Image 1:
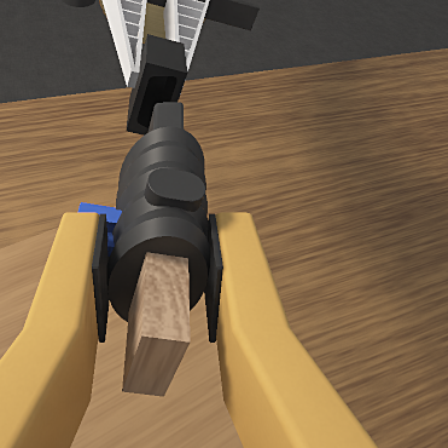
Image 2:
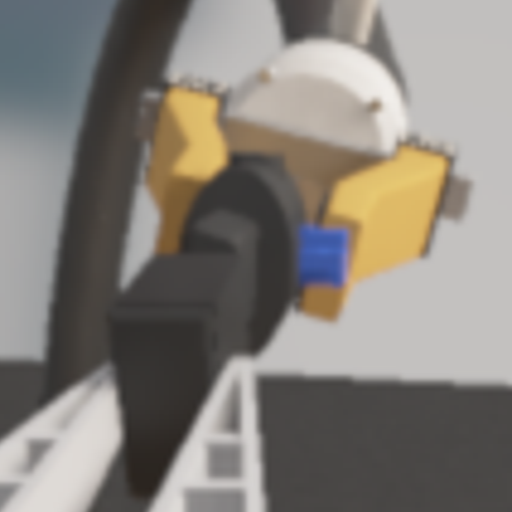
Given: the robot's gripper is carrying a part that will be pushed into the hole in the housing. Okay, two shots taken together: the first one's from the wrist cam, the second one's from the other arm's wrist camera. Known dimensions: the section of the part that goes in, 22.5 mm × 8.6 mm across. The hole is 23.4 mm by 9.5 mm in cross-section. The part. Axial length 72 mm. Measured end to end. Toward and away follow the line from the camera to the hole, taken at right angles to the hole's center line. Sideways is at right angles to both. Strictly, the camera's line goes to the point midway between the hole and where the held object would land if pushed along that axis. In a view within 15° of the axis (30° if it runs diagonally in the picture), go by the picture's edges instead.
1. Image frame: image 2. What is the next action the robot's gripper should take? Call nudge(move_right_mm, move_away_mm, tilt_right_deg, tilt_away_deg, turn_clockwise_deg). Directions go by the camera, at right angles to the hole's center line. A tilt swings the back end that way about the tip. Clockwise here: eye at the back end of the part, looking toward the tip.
nudge(2.7, 0.8, -4, -6, 4)
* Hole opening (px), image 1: (155, 103)
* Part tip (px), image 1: (162, 126)
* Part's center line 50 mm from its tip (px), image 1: (157, 266)
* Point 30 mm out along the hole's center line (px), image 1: (155, 153)
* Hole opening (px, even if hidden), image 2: (203, 340)
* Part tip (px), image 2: (211, 292)
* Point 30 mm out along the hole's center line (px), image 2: (234, 281)
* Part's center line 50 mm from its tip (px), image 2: (255, 246)
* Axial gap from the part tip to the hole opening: 17.6 mm
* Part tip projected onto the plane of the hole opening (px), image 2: (190, 328)
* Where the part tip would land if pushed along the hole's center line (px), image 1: (162, 99)

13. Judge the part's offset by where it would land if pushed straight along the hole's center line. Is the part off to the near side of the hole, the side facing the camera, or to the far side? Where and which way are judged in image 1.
near

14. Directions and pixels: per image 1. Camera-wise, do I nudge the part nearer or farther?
farther
